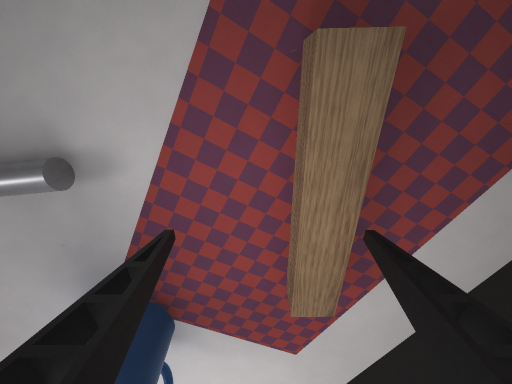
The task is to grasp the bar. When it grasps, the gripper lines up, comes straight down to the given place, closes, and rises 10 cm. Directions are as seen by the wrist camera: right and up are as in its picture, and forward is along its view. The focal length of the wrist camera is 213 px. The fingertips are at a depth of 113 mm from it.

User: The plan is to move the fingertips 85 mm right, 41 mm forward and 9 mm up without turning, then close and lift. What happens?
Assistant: A finger hits the bar on the way in.
